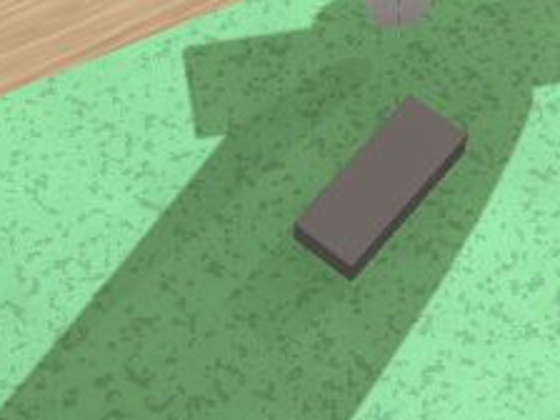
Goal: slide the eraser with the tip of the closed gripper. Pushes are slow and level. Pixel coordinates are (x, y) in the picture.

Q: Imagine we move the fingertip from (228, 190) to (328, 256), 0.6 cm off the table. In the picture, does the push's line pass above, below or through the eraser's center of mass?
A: Below it

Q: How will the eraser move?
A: It slides, and turns counterclockwise by about 30° (seen from above).
